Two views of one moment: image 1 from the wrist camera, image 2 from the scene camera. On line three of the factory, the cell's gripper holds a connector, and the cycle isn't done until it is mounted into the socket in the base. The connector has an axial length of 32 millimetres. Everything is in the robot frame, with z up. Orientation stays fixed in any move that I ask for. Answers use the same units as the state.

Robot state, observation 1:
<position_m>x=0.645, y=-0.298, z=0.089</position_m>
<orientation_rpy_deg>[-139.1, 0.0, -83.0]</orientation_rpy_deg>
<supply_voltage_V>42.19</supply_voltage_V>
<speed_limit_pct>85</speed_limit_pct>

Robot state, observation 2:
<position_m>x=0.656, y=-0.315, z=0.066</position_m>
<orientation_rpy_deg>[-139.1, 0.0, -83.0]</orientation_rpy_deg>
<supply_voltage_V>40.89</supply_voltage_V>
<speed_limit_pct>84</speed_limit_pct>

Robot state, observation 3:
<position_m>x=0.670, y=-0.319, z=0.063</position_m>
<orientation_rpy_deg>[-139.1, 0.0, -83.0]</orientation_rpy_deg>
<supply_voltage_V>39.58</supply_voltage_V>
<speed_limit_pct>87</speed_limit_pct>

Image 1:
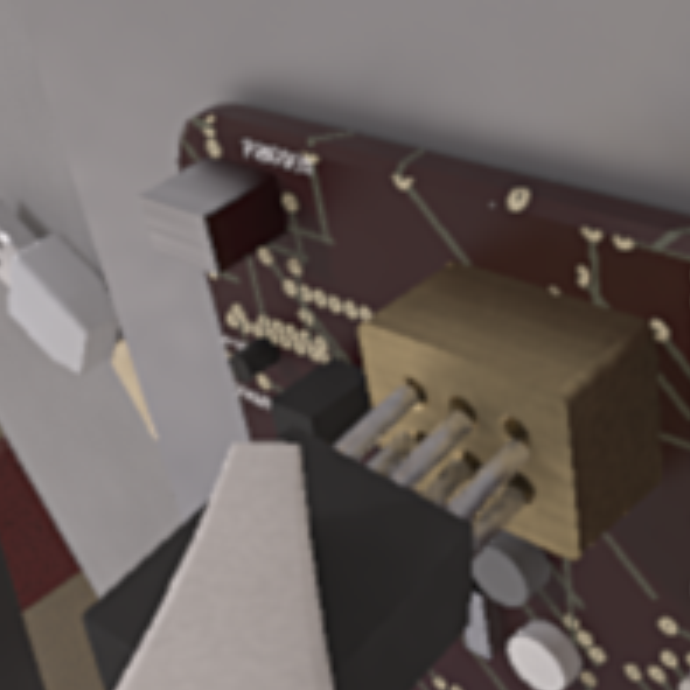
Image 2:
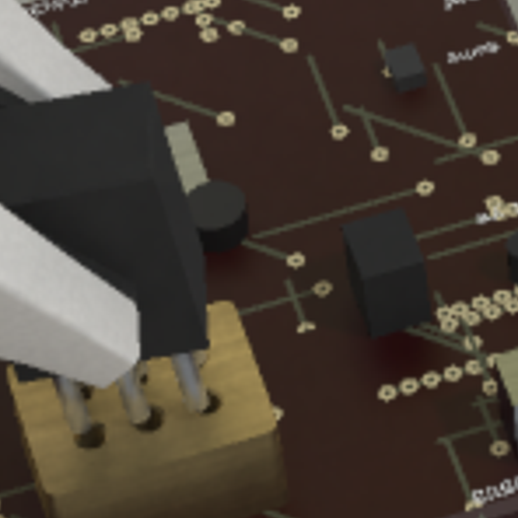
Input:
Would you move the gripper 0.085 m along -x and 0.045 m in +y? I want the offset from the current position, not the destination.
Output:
x=-0.085, y=0.045, z=0.000
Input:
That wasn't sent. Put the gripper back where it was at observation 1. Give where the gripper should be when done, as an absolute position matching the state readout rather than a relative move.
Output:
x=0.645, y=-0.298, z=0.089
